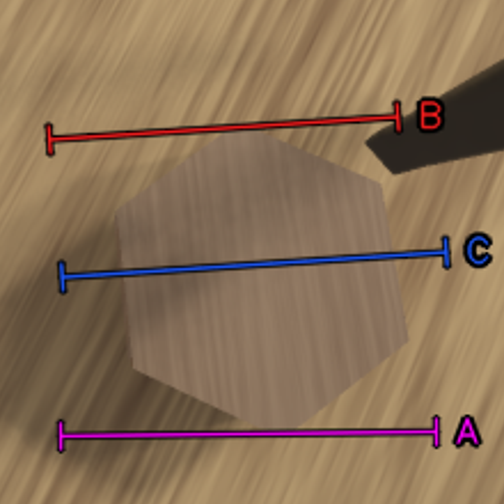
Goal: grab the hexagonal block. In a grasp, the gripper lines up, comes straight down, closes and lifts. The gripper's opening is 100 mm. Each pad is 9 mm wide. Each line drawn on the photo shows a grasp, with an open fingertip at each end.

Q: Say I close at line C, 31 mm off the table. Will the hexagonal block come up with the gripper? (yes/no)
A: yes
